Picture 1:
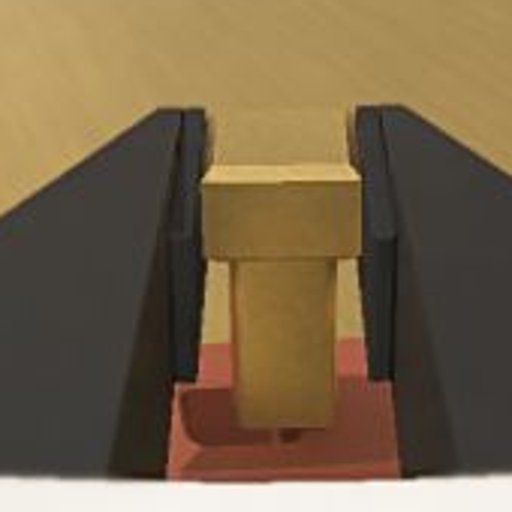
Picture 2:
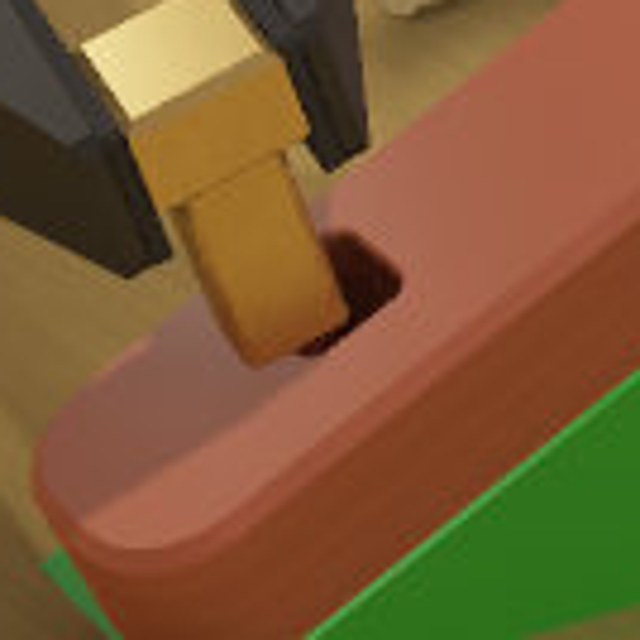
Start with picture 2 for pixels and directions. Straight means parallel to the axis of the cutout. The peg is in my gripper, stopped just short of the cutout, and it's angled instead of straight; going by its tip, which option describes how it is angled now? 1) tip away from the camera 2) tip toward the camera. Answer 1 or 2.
2

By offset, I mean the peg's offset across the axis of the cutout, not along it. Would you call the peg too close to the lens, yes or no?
Yes

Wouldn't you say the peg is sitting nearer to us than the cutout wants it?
Yes

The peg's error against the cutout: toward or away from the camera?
Toward

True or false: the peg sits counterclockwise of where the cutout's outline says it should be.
False.

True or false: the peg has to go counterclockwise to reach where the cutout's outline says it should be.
True.

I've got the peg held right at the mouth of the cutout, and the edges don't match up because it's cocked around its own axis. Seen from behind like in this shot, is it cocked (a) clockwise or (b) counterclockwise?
a

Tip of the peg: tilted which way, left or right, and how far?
4° to the left

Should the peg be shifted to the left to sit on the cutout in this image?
No

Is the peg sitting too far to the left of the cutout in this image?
Yes

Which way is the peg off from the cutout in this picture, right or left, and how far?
Left, 4 mm
